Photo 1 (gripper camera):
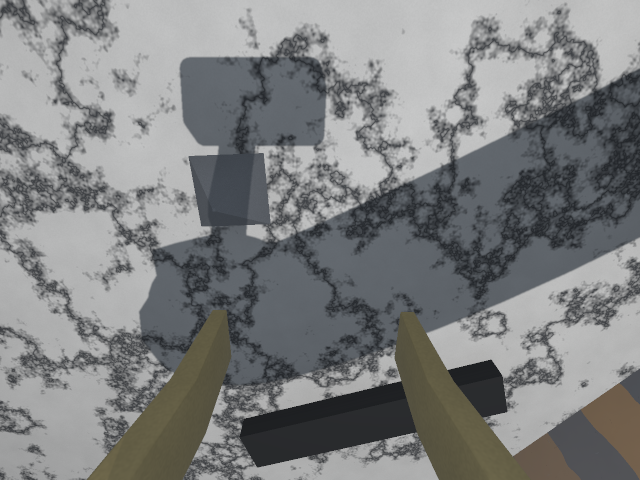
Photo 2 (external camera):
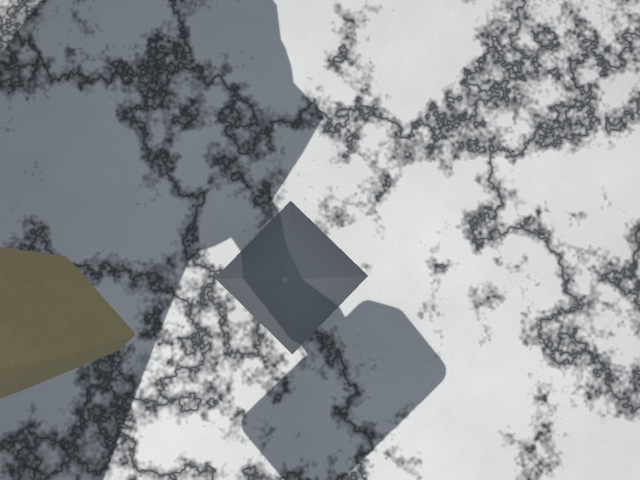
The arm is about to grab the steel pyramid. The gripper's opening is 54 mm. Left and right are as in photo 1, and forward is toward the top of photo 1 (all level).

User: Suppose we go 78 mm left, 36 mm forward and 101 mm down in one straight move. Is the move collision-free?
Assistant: No
